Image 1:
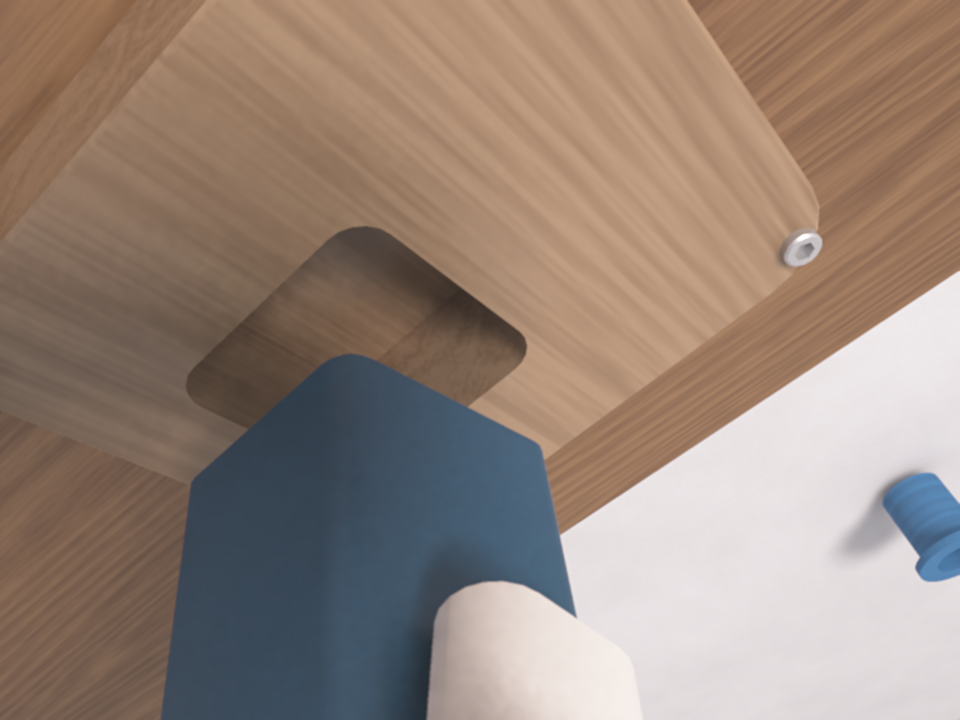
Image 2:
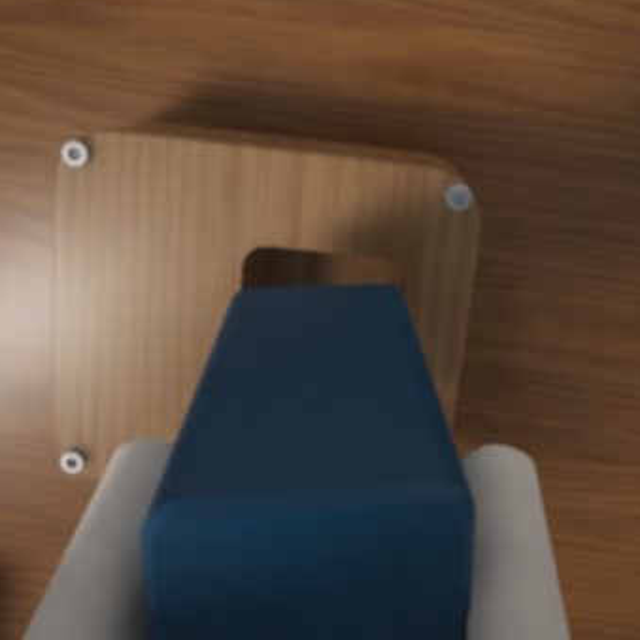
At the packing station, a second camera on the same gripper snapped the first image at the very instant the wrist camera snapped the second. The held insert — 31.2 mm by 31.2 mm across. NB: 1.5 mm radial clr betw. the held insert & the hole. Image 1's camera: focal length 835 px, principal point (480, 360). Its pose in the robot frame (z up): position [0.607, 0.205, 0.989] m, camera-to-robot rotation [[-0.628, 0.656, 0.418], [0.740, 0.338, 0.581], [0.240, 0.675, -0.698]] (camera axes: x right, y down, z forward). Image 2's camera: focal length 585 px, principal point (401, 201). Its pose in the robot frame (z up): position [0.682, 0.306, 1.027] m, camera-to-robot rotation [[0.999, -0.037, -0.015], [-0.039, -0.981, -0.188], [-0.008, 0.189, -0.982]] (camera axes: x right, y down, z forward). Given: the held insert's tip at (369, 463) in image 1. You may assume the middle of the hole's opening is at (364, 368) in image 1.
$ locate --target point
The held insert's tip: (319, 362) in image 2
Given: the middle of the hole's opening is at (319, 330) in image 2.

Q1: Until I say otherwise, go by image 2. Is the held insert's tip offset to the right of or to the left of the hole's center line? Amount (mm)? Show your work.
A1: Leading end at (319, 362), hole at (319, 330)
Gap along the axis ≈ 14.4 mm
Pushed straight in, it lands at (329, 330)
Its miss has a component of 10.3 px right
Scale that way ≈ 4.75 px/mm
Offset = 10.3 / 4.75 = 2.2 mm
Answer: right, 2.2 mm

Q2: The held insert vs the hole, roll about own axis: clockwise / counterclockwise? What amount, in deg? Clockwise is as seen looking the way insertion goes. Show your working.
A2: Across its leading end, its midline runs from (240, 365) to (396, 358)
Matched to the hole, that would run from (240, 358) to (395, 365)
So it's rolled about 6° counterclockwise
Answer: counterclockwise, 6 degrees

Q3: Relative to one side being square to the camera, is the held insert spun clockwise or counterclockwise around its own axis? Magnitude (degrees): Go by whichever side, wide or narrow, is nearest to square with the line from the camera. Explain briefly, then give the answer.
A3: Across its leading end, its midline runs from (240, 365) to (396, 358)
Square to the camera, that would run from (240, 363) to (396, 360)
So it's rolled about 2° counterclockwise
Answer: counterclockwise, 2 degrees

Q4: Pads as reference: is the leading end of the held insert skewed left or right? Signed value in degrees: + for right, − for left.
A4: -8

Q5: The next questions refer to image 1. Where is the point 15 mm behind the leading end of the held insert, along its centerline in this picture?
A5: (373, 579)

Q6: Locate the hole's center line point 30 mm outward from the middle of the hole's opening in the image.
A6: (405, 565)

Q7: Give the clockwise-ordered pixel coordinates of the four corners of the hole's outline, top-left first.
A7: (168, 391), (358, 210), (541, 348), (368, 485)

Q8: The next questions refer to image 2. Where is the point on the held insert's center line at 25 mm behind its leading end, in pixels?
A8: (318, 446)

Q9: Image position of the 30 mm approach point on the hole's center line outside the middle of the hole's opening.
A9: (291, 405)

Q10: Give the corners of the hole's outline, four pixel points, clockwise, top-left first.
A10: (243, 243), (408, 261), (390, 412), (233, 395)

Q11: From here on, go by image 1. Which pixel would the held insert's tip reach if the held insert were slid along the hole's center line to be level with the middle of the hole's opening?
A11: (352, 379)
